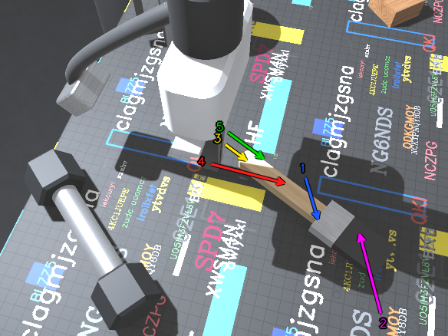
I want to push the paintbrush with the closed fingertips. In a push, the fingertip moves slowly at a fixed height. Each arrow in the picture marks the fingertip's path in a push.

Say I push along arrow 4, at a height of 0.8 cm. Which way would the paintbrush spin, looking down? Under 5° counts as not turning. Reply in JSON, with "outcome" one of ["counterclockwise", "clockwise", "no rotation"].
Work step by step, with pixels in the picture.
The push goes from (211, 164) to (283, 182).
In the picture, it goes mostly right.
The center of mass is at (318, 214).
The push's line passes above the center of mass.
Pushing right, above the center of mass, turns it clockwise.
Answer: {"outcome": "clockwise"}
